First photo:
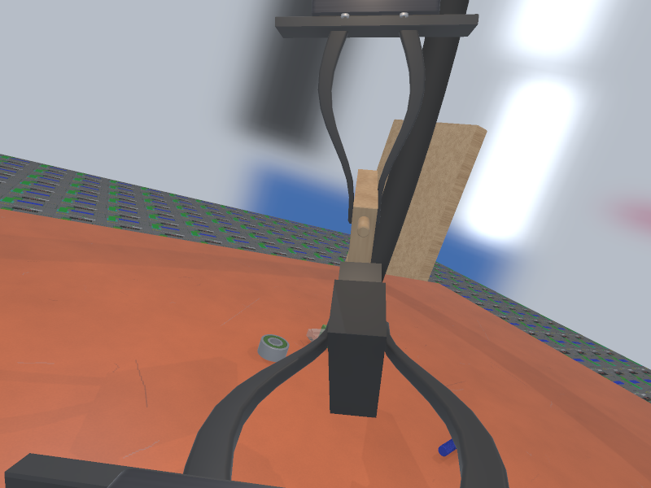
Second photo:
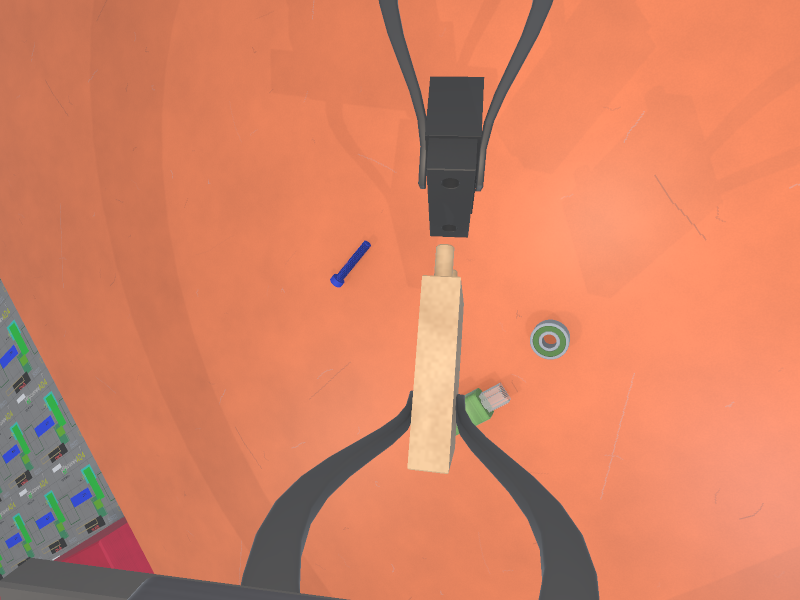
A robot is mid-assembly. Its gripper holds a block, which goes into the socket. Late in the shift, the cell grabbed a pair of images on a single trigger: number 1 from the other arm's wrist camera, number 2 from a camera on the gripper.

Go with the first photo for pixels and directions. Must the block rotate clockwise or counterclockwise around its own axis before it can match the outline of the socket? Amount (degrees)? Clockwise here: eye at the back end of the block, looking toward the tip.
Clockwise, 3 deg
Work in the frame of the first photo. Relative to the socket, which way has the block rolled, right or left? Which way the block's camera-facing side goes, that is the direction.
Right
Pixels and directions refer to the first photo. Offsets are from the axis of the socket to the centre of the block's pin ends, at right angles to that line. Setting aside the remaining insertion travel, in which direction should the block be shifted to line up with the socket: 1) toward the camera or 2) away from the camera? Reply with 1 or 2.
2
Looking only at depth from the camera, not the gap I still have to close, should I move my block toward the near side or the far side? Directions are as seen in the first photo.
Toward the far side.
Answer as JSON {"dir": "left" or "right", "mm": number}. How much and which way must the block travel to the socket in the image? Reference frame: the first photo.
{"dir": "right", "mm": 0.8}
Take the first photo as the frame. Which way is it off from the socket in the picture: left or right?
Left
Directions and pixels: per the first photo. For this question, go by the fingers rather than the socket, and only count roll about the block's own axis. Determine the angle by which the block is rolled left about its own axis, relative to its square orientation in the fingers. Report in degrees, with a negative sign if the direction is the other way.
-3
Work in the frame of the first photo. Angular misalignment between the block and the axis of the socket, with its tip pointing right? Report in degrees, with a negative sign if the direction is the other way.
0
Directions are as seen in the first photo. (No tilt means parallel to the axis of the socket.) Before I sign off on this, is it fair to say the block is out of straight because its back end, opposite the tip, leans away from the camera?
Yes
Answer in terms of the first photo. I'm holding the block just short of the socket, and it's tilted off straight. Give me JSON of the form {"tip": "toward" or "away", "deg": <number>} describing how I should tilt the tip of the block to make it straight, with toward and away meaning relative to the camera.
{"tip": "away", "deg": 9}
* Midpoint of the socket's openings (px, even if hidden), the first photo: (358, 304)
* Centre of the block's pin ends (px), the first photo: (359, 262)
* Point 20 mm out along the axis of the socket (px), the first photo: (360, 277)
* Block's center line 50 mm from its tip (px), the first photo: (362, 222)
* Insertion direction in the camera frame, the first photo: [-0.11, 0.62, -0.77]
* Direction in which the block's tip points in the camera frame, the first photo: [-0.12, 0.49, -0.86]
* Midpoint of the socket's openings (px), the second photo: (449, 208)
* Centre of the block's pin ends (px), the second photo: (448, 259)
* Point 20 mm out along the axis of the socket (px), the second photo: (447, 249)
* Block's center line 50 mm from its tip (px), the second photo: (439, 383)
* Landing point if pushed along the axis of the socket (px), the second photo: (451, 202)
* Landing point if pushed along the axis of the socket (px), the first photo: (357, 297)
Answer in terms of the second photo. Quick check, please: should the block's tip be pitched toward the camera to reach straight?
No
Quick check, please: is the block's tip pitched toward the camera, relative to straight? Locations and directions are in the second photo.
Yes
